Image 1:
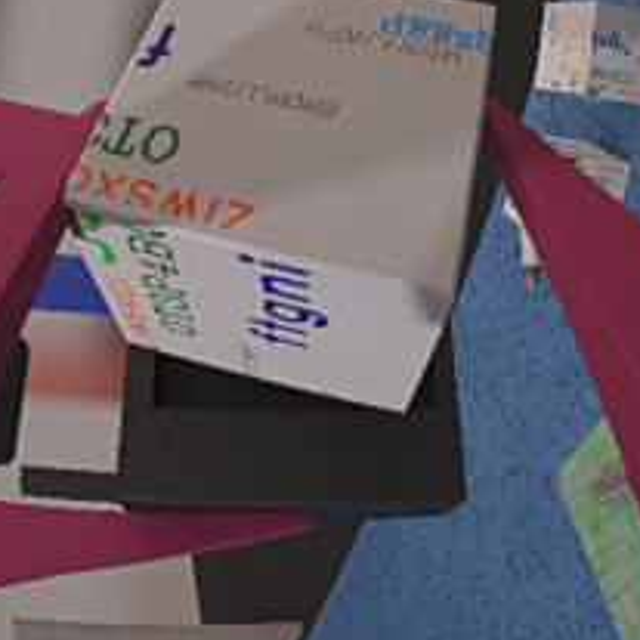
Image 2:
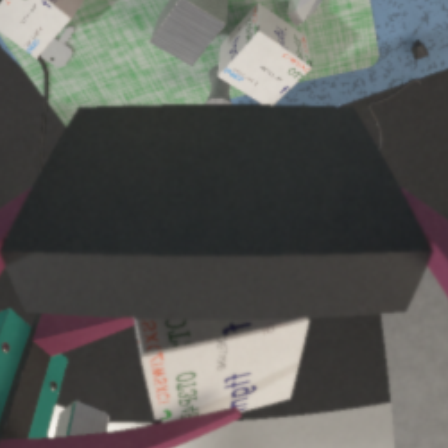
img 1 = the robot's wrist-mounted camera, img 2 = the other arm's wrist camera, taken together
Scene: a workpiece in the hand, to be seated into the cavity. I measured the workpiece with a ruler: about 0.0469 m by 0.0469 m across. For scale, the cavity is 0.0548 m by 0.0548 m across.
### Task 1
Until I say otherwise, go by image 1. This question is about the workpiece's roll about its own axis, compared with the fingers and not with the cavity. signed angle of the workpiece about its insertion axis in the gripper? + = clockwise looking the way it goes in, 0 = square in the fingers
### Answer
+15°
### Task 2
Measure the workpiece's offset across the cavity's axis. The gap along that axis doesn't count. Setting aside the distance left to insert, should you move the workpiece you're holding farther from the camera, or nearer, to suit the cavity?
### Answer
Farther
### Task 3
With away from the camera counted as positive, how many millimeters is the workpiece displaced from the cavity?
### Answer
-5.6 mm
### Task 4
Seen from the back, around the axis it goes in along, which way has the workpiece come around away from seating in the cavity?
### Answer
Clockwise
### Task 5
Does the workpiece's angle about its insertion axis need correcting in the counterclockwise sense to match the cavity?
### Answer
Yes.
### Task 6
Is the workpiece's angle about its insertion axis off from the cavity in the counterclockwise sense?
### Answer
No.
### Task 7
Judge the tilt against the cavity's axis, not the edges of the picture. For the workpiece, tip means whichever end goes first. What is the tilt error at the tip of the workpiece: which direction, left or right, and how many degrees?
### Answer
Right, 3°
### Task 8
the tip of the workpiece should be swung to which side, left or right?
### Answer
left
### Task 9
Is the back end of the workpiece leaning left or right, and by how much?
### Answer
Left, 3°
